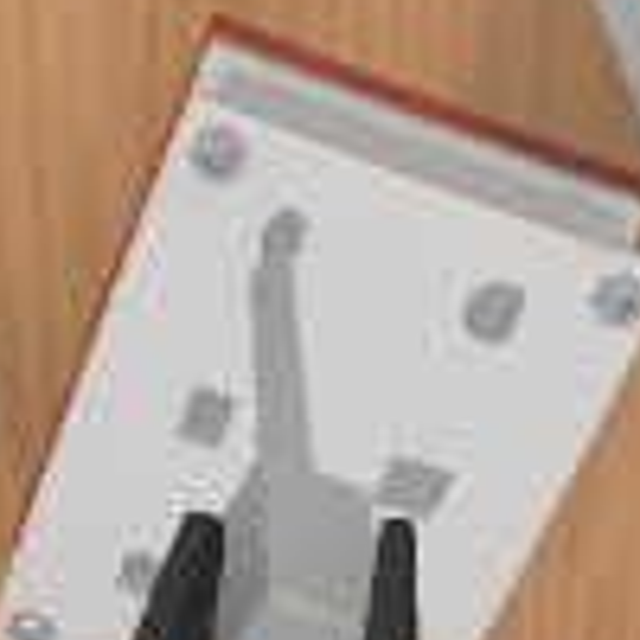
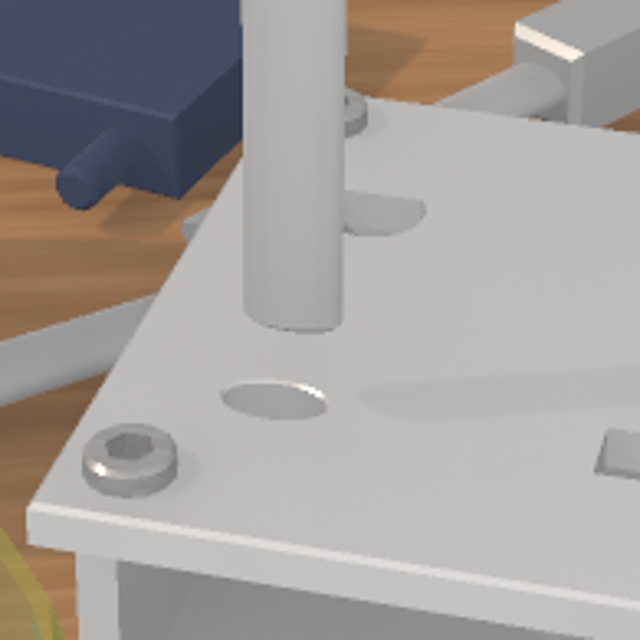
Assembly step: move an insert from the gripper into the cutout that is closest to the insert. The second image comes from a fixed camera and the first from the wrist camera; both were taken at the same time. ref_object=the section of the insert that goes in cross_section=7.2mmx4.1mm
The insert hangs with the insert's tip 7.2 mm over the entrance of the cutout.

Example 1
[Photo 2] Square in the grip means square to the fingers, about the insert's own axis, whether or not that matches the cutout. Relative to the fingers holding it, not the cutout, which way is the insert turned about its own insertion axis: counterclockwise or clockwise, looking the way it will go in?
Clockwise
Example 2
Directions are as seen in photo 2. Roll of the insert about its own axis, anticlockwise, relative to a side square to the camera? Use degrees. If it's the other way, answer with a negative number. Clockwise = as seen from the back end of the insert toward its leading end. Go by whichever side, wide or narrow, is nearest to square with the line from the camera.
-21.4
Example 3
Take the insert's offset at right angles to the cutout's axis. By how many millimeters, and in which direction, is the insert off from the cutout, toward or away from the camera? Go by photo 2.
1 mm toward the camera
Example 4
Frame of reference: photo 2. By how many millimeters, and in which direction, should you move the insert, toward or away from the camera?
1 mm away from the camera
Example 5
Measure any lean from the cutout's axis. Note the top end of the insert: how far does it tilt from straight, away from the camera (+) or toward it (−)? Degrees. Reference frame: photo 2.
5.2°
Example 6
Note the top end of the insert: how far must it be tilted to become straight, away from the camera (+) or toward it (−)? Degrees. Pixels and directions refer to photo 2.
-5.2°
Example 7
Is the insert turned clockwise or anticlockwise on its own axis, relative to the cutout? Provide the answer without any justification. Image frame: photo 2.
clockwise
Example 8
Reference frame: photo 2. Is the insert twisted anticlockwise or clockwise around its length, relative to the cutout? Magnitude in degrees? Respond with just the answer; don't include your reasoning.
clockwise, 5.6 deg
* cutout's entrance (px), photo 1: (283,236)
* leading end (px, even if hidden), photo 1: (271,271)
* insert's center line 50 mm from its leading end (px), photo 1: (290,519)
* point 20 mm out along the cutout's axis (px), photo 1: (272,312)
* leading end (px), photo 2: (292,320)
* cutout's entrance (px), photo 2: (274,399)
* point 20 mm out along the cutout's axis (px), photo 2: (274,154)
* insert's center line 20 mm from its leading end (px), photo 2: (293,54)
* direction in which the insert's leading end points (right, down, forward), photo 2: [-0.03, 0.92, 0.40]
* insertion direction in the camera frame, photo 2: [-0.04, 0.88, 0.48]
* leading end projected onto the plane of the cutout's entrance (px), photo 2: (292,406)
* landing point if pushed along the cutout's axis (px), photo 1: (275,245)
